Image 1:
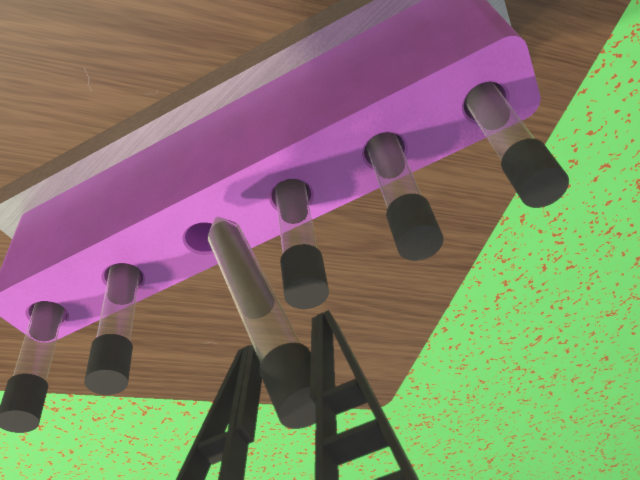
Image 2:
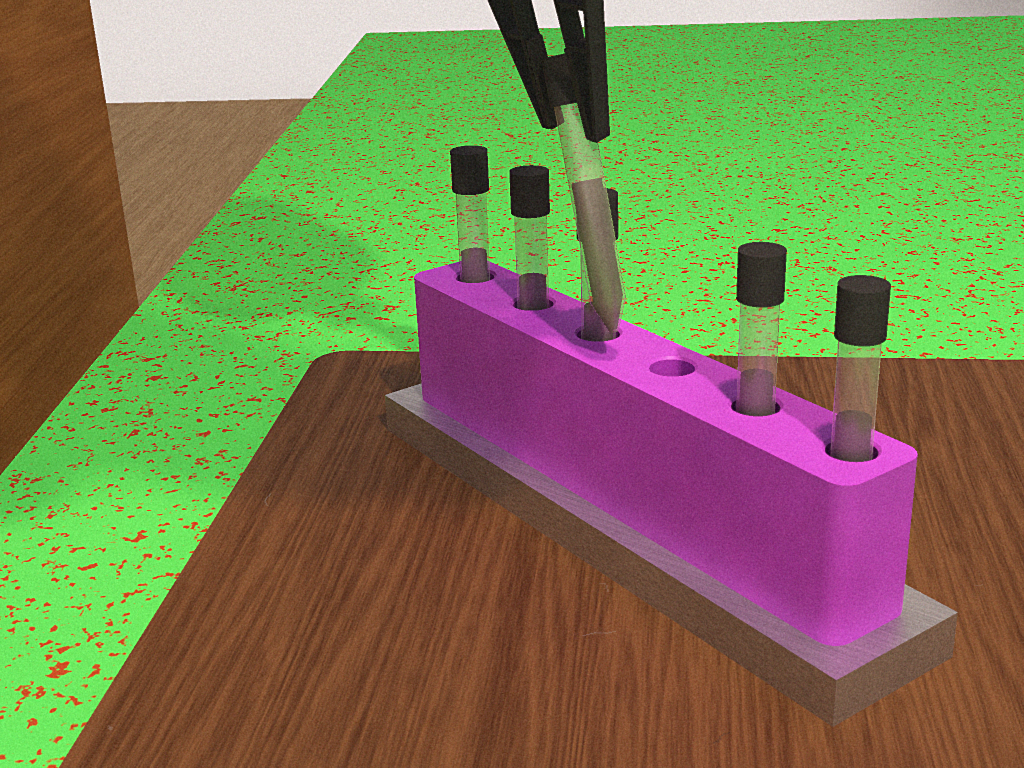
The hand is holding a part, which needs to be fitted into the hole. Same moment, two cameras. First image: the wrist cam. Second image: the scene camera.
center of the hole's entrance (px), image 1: (204, 238)
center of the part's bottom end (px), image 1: (217, 220)
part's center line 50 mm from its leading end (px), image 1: (263, 316)
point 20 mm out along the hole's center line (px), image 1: (203, 278)
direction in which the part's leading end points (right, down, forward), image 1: [-0.37, -0.52, 0.77]
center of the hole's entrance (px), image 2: (672, 366)
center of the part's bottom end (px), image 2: (614, 331)
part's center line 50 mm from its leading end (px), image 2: (583, 165)
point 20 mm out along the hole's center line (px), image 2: (672, 303)
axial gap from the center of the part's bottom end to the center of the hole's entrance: 10.2 mm
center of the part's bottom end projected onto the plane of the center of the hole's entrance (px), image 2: (614, 362)
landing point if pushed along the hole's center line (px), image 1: (217, 200)
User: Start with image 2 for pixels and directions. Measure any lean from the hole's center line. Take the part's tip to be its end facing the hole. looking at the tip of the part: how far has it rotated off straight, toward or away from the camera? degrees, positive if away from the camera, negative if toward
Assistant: -12°
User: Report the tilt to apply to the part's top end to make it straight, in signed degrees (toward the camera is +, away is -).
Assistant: +12°
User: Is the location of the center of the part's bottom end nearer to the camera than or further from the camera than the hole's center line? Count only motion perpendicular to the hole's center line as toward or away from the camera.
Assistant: further
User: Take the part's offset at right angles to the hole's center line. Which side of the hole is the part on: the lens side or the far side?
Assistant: the far side
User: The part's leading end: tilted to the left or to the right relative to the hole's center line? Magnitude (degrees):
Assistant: right, 10°
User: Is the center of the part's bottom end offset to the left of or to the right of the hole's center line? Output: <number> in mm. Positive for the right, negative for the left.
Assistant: -17.3
